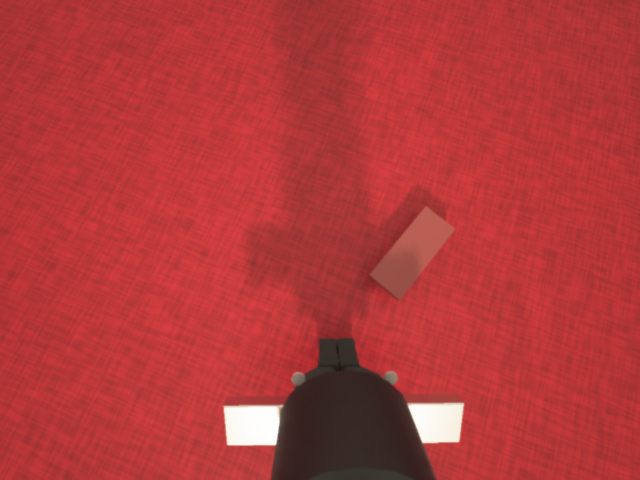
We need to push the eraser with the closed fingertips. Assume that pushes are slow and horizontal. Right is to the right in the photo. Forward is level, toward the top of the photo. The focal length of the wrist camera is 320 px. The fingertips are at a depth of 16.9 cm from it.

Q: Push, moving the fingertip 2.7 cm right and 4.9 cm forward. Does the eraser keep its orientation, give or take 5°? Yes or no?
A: No

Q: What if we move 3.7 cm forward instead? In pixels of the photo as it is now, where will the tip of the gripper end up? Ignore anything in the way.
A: (335, 282)
